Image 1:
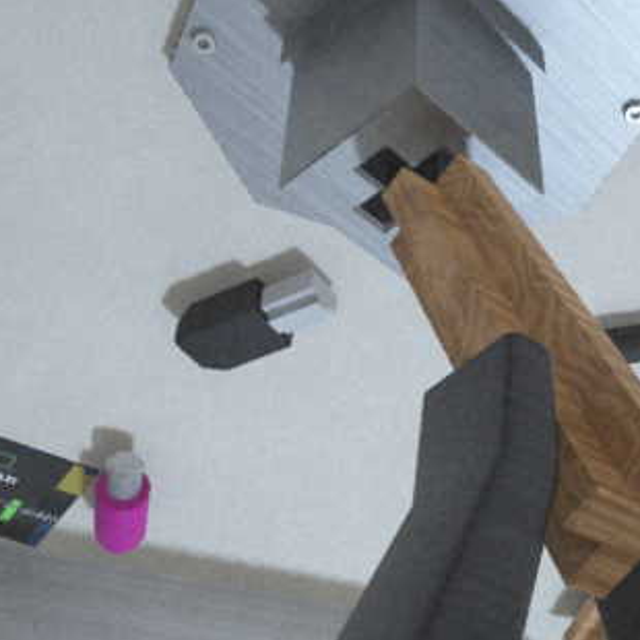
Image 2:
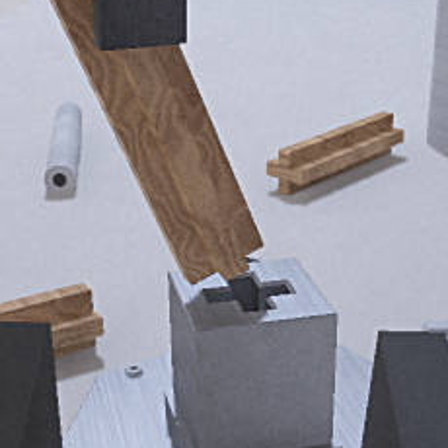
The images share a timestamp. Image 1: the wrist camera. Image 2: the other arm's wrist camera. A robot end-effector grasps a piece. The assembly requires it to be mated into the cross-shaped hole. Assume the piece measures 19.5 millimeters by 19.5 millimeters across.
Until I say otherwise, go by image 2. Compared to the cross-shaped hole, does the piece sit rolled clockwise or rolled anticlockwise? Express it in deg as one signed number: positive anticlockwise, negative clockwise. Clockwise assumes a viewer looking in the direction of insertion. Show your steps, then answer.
Across its tip, its midline runs from [190, 281] to [258, 244]
Matched to the cross-shaped hole, that would run from [188, 279] to [259, 245]
So it's rolled about 7° anticlockwise
Final answer: 7

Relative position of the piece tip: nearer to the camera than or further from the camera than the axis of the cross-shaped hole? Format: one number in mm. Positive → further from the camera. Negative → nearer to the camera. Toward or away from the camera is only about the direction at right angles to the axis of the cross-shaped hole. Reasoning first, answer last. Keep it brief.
Image 2: tip at [224, 262], cross-shaped hole at [248, 291]
Image 1: tip at [436, 205], cross-shaped hole at [412, 191]
Let g be the gap along the axis, d the offset away from image 2's camera, and s the offset to the right in image 2
s ≈ -5.7 mm
In image 2 it looks 6.6 mm out along the axis: 0.9 g + 0.43 d + 0.01 s = 6.6
In image 1 it looks 4.1 mm across the axis (right is positive): 0.5 d - 0.87 s = 4.1
Solving: g = 8.2 mm, d = -1.7 mm
Final answer: -1.7

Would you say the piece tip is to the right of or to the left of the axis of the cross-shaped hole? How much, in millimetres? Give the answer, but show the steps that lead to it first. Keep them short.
Tip at [224, 262], cross-shaped hole at [248, 291]
Gap along the axis ≈ 8.2 mm
Pushed straight in, it lands at [224, 294]
Its miss has a component of 24.1 px to the left
Scale that way ≈ 4.23 px/mm
Offset = 24.1 / 4.23 = 5.7 mm
Final answer: 5.7 mm left

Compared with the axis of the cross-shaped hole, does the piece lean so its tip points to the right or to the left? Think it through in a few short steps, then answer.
Tip at [224, 262]
50 mm back along its center line: [134, 64]
If it were straight, that would be at [220, 43]
The difference has a component of 86.0 px to the left
At about 4.81 px/mm, that's 86.0 / 4.81 = 17.9 mm
Its rear end leans asin(17.9 / 50) = 21° that way, so its tip points to the right
Final answer: Right

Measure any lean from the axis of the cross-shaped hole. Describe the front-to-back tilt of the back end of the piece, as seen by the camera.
Leaning toward the camera

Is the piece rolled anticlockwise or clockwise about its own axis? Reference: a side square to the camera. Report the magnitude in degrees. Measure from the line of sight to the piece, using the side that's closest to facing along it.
10° anticlockwise
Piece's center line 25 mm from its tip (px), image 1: [483, 282]
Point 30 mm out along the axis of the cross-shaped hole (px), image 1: [410, 320]
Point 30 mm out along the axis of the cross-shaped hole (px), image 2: [248, 169]
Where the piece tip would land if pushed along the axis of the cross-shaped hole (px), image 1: [435, 173]

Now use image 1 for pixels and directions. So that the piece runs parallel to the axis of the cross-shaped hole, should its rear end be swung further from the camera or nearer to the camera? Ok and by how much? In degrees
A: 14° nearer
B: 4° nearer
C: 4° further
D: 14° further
D

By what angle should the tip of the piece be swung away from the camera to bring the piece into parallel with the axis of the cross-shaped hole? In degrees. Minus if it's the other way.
-14
